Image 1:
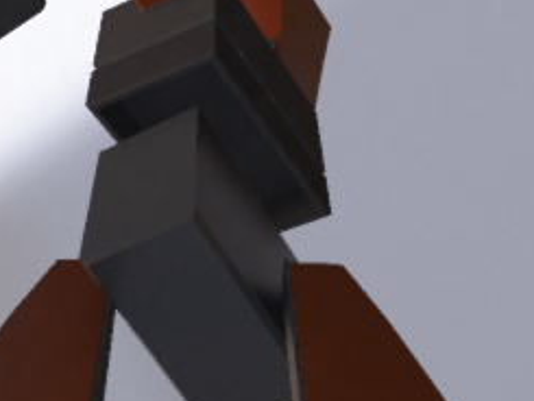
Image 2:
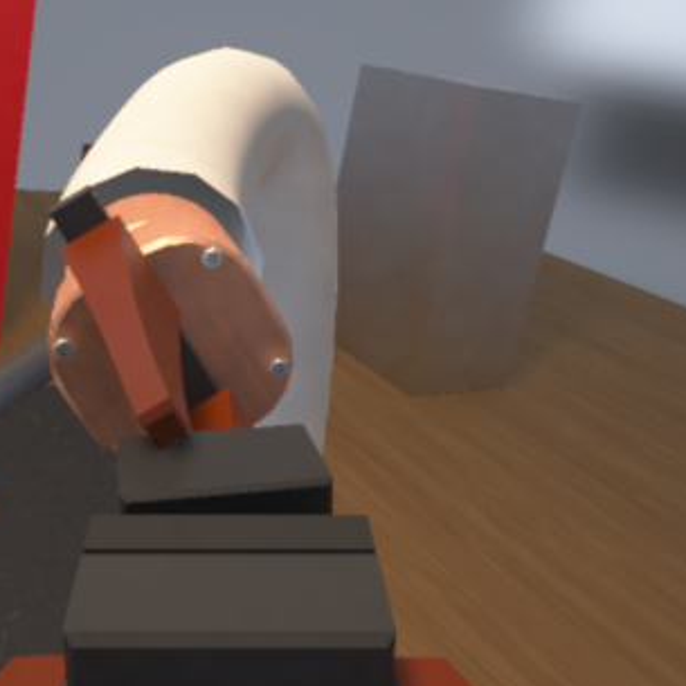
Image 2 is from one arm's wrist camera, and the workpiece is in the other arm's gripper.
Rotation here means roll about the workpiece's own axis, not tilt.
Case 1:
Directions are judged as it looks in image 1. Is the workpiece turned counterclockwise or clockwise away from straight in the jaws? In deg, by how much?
30° counterclockwise
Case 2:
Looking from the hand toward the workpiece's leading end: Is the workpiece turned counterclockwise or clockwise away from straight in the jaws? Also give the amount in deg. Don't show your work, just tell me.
30° counterclockwise
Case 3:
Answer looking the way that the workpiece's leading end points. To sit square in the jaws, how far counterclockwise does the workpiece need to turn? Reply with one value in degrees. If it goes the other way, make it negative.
-30
